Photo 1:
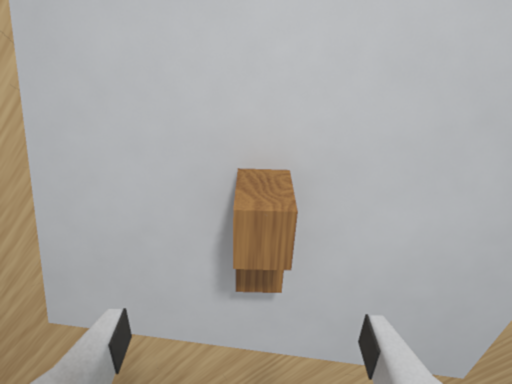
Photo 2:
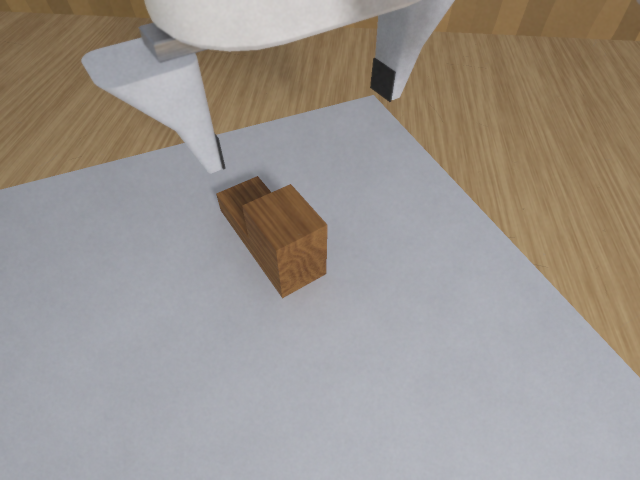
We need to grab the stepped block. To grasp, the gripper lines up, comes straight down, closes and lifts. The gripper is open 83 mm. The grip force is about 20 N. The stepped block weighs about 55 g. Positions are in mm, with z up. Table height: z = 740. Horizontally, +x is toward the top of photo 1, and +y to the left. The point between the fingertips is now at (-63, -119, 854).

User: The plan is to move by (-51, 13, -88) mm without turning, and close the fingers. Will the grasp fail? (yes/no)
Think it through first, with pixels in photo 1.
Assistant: Open fingertips: (166, 264) and (295, 268)
Their height above the table: 26 mm
Way in: clear.
Between the pads: nothing. They close 8 mm short of it.
Answer: yes
